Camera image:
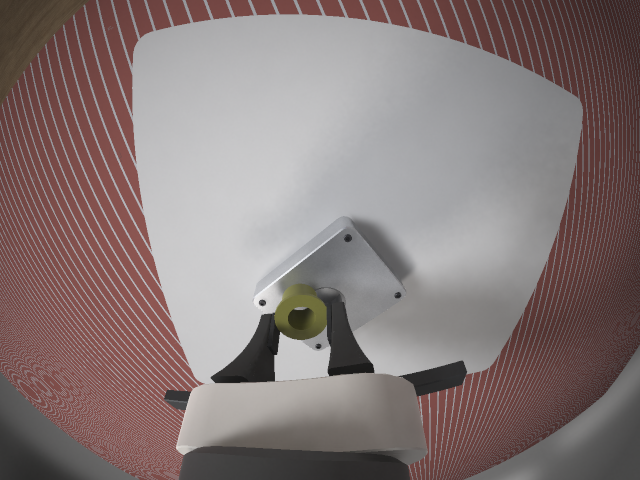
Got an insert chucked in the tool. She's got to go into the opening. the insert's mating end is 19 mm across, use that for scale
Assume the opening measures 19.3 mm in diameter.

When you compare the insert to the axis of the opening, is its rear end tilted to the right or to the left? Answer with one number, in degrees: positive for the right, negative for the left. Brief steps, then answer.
Leading end at (299,299)
10 mm back along its center line: (300,309)
If it were straight, that would be at (299,311)
The difference has a component of 1.3 px to the right
At about 1.98 px/mm, that's 1.3 / 1.98 = 0.7 mm
Its rear end leans asin(0.7 / 10) = 4° that way, so its leading end points to the left
Answer: 4

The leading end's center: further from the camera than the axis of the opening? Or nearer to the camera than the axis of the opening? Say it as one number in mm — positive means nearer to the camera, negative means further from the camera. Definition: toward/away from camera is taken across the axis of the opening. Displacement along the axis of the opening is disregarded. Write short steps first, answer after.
Leading end at (299,299), opening at (325,304)
Gap along the axis ≈ 1.8 mm
Pushed straight in, it lands at (299,297)
Its miss has a component of 8.0 px nearer to the camera
Scale that way ≈ 1.42 px/mm
Offset = 8.0 / 1.42 = 5.6 mm
Answer: 5.6

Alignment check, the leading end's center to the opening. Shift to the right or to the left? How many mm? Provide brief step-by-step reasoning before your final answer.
Leading end at (299,299), opening at (325,304)
Gap along the axis ≈ 1.8 mm
Pushed straight in, it lands at (299,297)
Its miss has a component of 24.9 px to the left
Scale that way ≈ 1.83 px/mm
Offset = 24.9 / 1.83 = 13.6 mm
Answer: right, 13.6 mm

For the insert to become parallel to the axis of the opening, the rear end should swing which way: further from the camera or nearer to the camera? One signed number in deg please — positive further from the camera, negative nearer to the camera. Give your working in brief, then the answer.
If it were straight, the insert would be seen about 38° from end-on
It's seen about 29° from end-on
Its rear end leans 38 - 29 = 9° nearer to the camera, so its leading end points further from the camera
Answer: 9

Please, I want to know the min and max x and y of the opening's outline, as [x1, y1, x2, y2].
[307, 290, 342, 317]

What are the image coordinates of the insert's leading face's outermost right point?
(317,298)

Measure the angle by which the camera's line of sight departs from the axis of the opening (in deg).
39°

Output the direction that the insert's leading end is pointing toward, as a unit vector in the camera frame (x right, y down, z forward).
[-0.10, -0.30, 0.95]
